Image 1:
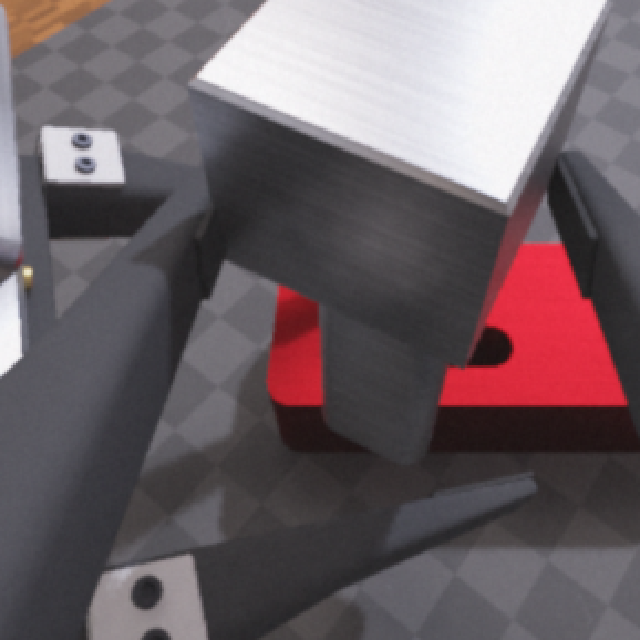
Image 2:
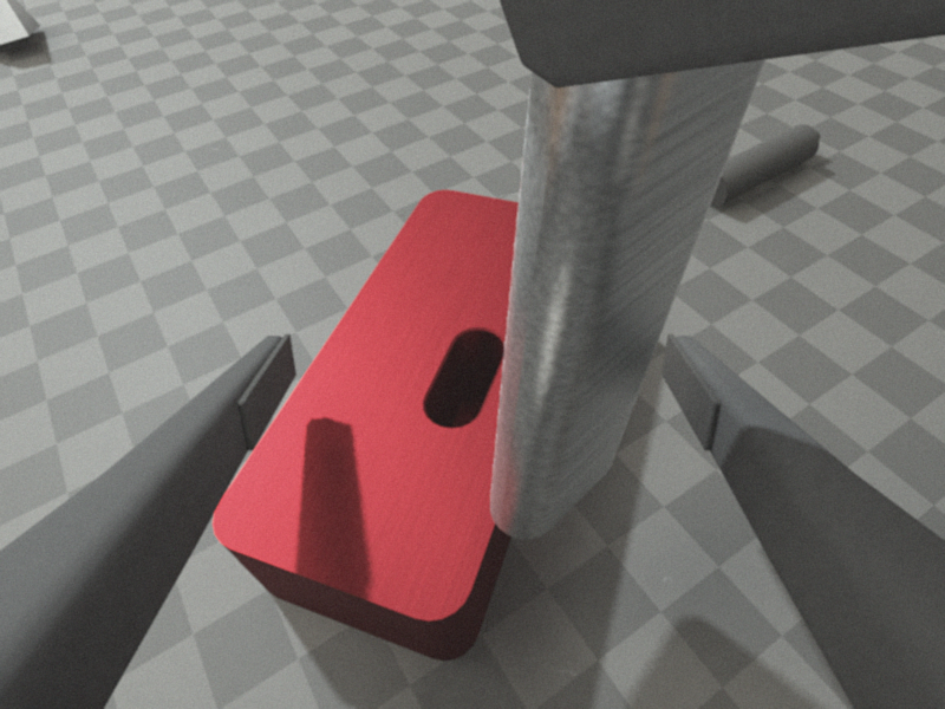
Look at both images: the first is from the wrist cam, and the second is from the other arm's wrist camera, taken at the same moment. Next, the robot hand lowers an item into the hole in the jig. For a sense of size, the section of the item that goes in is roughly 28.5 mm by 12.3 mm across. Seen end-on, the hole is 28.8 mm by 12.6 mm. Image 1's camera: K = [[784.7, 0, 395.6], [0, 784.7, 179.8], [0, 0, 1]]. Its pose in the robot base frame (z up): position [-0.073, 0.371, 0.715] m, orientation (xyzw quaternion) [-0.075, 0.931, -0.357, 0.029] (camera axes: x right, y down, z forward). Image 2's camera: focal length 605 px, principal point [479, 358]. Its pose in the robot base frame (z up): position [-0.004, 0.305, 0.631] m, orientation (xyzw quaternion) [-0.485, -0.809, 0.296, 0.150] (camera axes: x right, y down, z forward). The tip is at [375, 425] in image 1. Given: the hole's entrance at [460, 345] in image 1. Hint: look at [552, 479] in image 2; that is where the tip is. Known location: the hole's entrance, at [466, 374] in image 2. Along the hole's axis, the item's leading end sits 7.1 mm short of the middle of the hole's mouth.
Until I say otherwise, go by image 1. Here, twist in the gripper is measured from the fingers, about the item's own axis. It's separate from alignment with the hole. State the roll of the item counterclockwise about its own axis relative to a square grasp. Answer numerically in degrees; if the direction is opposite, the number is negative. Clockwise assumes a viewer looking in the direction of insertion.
-25.6

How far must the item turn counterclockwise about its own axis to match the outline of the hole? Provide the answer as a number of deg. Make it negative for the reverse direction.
+25.5

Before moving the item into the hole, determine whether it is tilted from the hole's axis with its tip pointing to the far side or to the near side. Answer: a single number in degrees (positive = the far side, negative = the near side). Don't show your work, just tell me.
+3.2

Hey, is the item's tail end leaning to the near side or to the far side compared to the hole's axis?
Near side

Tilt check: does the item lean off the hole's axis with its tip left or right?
Left

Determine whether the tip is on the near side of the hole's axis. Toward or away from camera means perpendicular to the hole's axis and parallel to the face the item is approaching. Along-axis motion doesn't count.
Yes

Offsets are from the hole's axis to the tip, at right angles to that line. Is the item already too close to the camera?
Yes
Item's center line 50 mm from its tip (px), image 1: [385, 330]
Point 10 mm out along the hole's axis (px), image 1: [462, 327]
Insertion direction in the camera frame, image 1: [0.00, 0.67, 0.74]
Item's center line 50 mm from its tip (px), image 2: [602, 279]
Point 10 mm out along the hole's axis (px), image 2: [463, 346]
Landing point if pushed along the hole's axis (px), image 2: [551, 496]
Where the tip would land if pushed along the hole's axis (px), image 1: [376, 437]

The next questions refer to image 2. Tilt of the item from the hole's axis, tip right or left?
Left

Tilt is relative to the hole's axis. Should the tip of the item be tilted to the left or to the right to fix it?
The tip should be tilted to the right.
